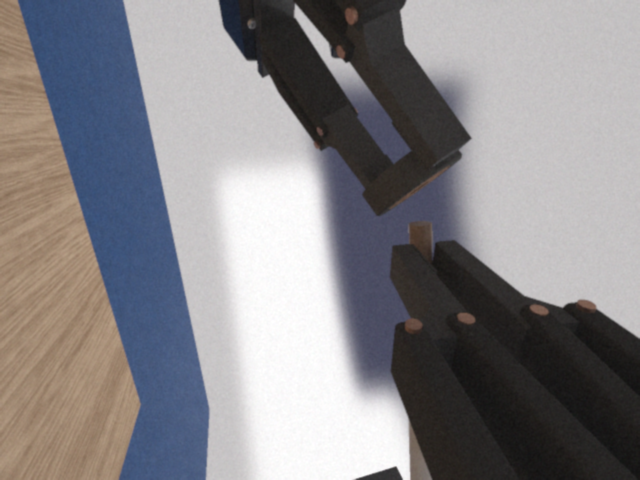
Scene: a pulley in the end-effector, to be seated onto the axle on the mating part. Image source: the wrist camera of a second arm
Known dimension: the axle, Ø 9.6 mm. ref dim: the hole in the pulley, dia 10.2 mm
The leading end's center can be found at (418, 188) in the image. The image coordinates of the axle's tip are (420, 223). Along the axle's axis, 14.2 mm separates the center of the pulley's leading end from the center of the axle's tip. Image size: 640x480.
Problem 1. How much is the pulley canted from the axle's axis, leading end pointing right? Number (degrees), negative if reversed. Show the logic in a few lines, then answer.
Leading end at (418, 188)
10 mm back along its center line: (404, 169)
If it were straight, that would be at (418, 164)
The difference has a component of 13.6 px left
At about 2.45 px/mm, that's 13.6 / 2.45 = 5.6 mm
Its rear end leans asin(5.6 / 10) = 34° that way, so its leading end points right
So: 34
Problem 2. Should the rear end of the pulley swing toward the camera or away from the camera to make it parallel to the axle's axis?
Toward
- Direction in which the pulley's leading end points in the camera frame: [0.56, 0.82, -0.09]
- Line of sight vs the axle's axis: 78°
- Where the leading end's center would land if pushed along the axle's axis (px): (419, 221)
